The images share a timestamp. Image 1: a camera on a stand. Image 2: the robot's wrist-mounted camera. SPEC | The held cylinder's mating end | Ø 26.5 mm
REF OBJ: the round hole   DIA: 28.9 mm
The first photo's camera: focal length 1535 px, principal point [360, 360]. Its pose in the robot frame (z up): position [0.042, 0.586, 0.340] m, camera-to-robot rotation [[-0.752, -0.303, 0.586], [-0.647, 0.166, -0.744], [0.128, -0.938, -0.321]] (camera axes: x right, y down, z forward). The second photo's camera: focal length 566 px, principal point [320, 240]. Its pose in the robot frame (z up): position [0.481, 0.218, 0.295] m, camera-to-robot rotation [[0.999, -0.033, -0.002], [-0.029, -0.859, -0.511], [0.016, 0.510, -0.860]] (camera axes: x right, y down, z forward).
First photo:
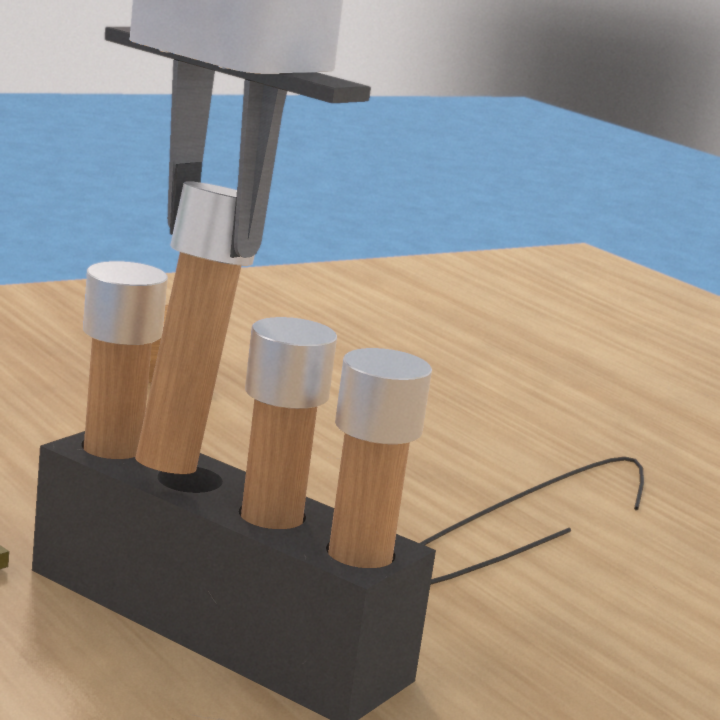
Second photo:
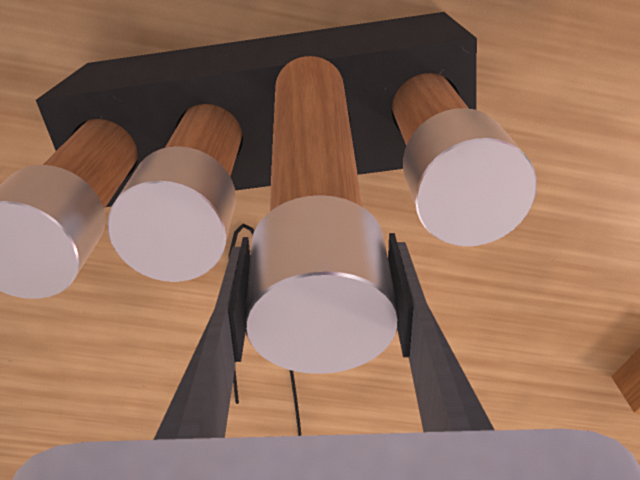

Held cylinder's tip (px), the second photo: [309, 89]
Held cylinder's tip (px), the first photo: [165, 463]
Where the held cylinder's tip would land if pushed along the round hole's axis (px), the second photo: [309, 80]
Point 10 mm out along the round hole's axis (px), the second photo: [316, 130]
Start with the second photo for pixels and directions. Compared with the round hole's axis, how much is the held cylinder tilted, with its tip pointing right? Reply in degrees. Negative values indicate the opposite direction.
-1
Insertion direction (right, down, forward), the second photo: [-0.02, -0.51, 0.86]
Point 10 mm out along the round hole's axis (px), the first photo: [192, 458]
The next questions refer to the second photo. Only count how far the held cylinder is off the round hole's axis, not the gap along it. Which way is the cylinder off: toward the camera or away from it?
Toward the camera, 18 mm.
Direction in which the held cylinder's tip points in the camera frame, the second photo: [-0.04, -0.66, 0.75]
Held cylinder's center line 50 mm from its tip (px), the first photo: [190, 352]
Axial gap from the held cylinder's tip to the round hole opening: 13 mm
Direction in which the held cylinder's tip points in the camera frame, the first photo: [-0.23, 0.96, 0.17]
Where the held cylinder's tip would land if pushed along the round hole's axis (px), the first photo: [163, 490]
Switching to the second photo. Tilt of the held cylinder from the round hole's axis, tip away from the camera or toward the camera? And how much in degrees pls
Toward, 10°
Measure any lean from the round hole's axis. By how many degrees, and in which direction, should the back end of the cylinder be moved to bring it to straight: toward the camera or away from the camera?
10°, toward the camera
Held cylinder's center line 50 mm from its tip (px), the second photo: [313, 160]
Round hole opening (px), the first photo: [190, 479]
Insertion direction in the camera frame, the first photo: [-0.13, 0.94, 0.32]
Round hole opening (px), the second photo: [316, 122]
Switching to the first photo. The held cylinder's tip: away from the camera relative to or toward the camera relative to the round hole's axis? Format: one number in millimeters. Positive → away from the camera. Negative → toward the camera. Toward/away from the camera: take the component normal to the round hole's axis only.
-14
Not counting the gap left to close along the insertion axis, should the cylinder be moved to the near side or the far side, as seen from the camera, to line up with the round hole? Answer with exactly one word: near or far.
far
